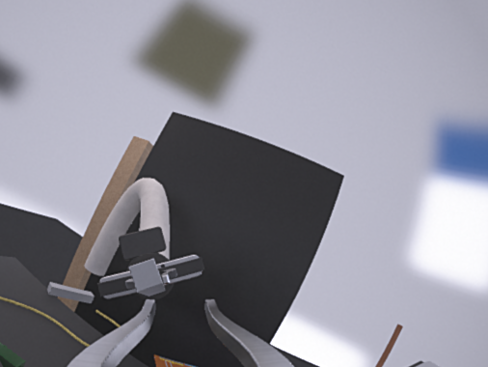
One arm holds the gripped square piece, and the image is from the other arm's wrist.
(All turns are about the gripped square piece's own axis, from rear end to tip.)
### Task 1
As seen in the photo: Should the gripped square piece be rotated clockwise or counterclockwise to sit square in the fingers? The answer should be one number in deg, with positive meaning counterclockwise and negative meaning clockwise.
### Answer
-4.5
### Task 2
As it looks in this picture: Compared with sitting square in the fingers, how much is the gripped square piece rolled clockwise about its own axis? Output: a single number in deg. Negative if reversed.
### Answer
-4.5
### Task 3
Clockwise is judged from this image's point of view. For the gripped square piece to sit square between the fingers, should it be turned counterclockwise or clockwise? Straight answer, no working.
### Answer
clockwise
